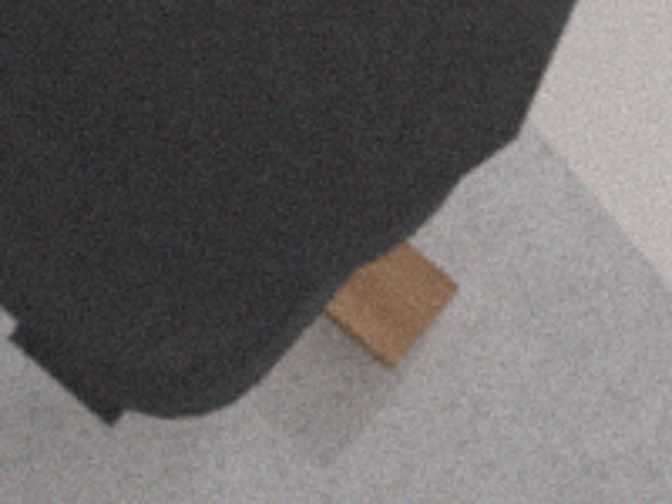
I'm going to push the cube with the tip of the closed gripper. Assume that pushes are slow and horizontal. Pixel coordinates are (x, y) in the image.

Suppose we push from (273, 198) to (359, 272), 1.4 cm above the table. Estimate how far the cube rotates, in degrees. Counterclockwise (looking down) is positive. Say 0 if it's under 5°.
0
